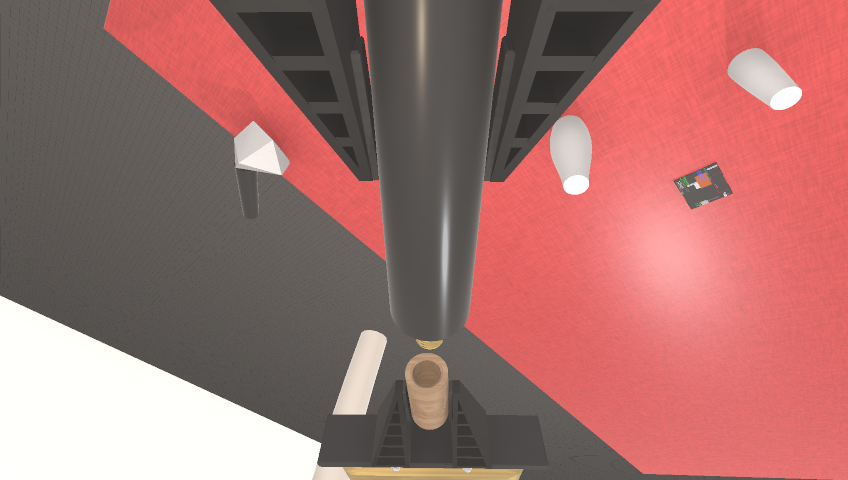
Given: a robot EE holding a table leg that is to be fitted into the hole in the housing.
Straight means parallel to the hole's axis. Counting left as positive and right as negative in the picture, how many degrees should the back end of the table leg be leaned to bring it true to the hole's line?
2°

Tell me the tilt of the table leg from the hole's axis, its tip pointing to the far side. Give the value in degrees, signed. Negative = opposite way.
4
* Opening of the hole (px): (426, 372)
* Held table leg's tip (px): (429, 336)
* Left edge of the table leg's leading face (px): (415, 337)
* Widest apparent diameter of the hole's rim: 29 px
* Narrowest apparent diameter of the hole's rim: 27 px
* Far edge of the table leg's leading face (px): (428, 324)
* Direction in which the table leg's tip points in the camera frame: [0.01, 0.70, 0.71]
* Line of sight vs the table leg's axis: 29°
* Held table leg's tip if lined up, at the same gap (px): (423, 338)
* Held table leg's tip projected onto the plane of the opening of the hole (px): (431, 370)
